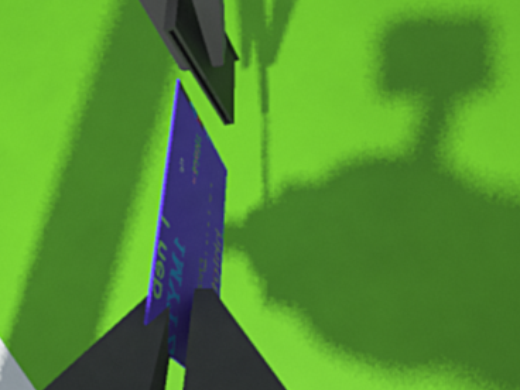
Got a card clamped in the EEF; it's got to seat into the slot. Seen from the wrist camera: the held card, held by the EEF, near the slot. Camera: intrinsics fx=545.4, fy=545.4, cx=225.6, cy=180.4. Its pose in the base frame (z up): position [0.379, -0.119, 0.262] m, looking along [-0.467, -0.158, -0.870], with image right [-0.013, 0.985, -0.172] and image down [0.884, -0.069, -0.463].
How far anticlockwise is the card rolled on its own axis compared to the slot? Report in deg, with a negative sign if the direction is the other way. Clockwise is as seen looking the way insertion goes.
-4
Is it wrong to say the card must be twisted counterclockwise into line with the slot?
No
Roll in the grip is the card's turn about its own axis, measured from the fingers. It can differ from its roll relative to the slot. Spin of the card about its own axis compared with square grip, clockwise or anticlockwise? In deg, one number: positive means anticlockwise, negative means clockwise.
19
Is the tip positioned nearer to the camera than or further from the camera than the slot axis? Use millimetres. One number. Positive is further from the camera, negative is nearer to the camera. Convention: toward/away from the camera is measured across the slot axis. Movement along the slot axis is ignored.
4
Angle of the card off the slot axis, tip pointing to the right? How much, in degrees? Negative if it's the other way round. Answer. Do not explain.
2
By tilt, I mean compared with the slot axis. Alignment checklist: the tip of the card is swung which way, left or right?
right
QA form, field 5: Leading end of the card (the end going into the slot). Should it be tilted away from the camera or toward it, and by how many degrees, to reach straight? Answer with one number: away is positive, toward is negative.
-3°
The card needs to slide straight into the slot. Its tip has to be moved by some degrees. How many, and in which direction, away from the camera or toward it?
3 degrees, toward the camera.
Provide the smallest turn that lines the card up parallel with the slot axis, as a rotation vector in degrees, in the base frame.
[0, 3, 1]
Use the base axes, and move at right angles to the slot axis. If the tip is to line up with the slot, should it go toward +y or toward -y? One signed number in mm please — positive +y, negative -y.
-1
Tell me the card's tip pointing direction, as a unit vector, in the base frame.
[-0.99, 0.02, -0.11]
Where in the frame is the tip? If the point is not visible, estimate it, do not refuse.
(204, 129)
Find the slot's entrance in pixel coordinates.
(202, 81)
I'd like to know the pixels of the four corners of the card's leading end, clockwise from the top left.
(178, 81), (181, 81), (226, 167), (224, 168)
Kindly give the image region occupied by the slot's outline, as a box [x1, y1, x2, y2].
[168, 30, 230, 123]
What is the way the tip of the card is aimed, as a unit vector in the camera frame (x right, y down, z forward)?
[0.05, -0.83, 0.55]
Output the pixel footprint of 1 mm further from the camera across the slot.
1.8
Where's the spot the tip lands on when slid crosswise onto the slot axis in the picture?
(200, 121)
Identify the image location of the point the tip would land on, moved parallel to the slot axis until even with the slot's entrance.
(207, 89)
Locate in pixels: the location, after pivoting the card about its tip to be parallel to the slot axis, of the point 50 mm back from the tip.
(198, 254)
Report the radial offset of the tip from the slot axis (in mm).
5 mm
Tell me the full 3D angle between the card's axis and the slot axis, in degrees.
3°
